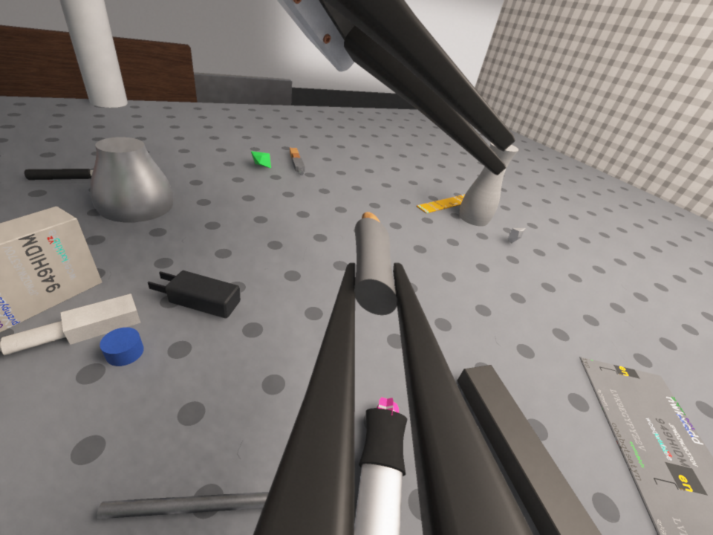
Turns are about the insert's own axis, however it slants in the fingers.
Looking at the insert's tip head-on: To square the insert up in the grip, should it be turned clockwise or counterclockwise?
Counterclockwise
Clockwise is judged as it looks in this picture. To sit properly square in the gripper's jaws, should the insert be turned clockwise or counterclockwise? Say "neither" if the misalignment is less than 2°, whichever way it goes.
Clockwise
